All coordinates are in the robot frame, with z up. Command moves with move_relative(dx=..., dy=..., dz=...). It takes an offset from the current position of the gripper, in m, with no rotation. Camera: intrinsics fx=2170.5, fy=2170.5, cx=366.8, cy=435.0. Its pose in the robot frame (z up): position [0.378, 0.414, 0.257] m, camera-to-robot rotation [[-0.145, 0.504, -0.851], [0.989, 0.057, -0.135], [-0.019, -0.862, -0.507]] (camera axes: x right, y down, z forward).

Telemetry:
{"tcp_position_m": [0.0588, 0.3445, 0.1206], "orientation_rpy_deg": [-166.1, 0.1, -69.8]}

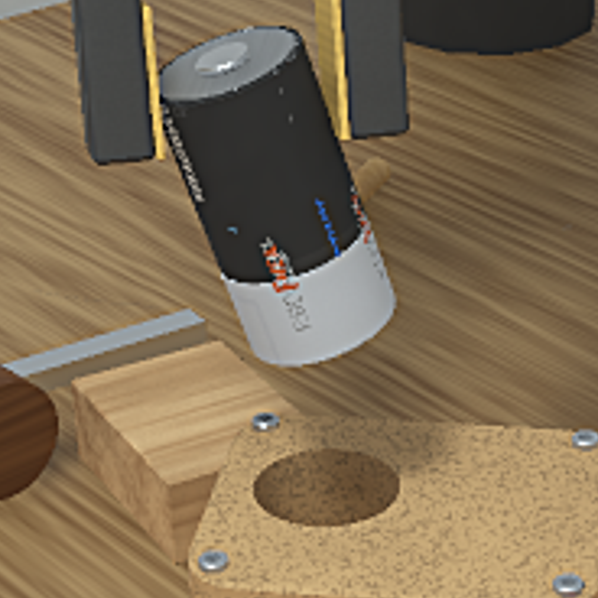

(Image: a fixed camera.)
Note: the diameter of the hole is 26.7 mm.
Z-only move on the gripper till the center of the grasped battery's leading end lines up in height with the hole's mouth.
move_relative(dx=0.0000, dy=0.0000, dz=-0.0352)
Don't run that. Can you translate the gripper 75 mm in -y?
move_relative(dx=0.0000, dy=-0.0750, dz=0.0000)
